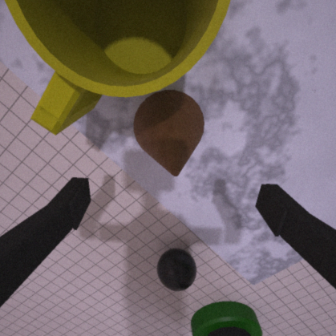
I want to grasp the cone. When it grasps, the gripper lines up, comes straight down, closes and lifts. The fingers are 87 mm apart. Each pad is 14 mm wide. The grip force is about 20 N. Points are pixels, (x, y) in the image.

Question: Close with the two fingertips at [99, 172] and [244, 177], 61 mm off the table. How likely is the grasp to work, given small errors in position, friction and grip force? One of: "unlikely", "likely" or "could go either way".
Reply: could go either way
